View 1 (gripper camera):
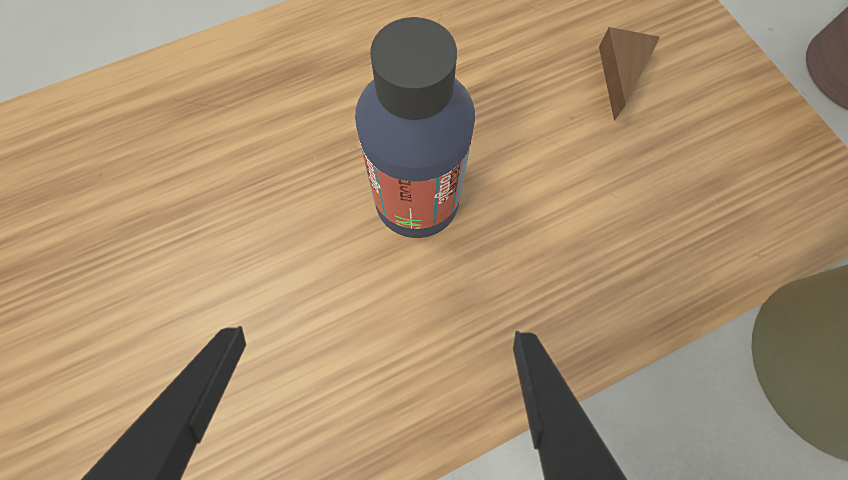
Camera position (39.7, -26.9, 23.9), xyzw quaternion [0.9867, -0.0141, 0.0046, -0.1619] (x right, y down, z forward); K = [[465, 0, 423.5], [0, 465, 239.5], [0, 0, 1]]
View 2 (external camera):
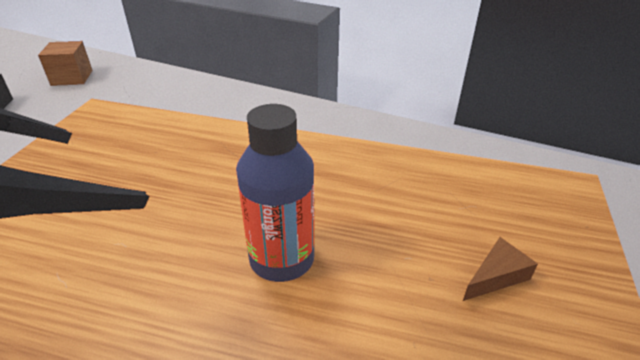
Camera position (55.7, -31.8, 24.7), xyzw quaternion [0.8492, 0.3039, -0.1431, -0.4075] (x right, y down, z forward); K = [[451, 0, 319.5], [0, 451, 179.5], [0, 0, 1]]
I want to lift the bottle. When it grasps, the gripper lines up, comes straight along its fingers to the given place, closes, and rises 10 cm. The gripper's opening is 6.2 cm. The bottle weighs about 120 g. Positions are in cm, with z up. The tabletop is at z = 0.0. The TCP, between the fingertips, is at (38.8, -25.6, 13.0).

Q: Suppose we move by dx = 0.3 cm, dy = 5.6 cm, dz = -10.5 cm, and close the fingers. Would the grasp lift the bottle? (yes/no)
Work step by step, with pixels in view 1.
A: Open fingertips: (340, 244) and (468, 246)
Their height above the table: 2.5 cm
Way in: clear.
Between the pads: nothing. They close 1.4 cm short of it.
Answer: no
